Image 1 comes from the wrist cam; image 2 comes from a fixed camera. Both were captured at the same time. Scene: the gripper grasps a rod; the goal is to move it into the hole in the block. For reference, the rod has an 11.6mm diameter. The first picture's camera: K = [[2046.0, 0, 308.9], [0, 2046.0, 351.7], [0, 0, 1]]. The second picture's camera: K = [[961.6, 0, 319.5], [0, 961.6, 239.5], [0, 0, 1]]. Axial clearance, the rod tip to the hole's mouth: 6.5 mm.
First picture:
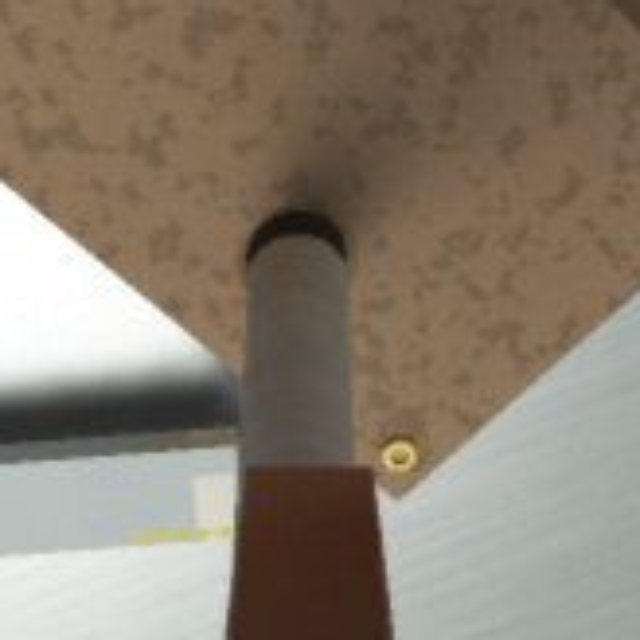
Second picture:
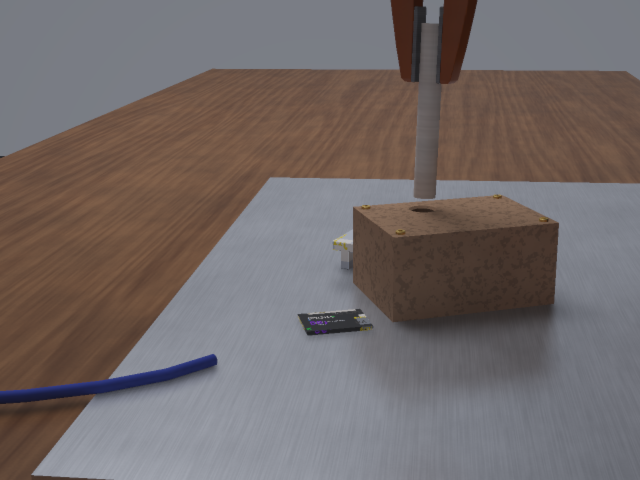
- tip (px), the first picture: (298, 280)
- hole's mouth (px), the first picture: (297, 260)
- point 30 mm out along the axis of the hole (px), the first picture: (313, 388)
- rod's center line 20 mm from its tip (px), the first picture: (297, 365)
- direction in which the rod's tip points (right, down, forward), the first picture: [0.00, -0.49, 0.87]
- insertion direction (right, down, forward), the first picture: [-0.06, -0.49, 0.87]
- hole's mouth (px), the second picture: (422, 208)
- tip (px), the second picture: (424, 197)
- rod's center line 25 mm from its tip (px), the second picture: (426, 149)
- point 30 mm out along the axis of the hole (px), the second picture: (423, 152)
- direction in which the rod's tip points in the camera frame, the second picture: [-0.03, 0.97, 0.23]
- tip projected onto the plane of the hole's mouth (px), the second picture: (424, 209)
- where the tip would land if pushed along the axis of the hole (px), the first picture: (295, 255)
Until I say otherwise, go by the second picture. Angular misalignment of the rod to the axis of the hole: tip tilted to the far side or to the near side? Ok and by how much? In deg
near side, 3 degrees
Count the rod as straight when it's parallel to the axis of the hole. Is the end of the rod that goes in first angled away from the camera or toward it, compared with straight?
toward
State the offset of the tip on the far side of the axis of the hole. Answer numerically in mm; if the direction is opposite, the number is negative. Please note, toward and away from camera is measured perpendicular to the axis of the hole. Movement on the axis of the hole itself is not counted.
-0.1
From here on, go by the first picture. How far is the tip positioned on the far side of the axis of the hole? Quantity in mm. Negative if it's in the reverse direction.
-0.7
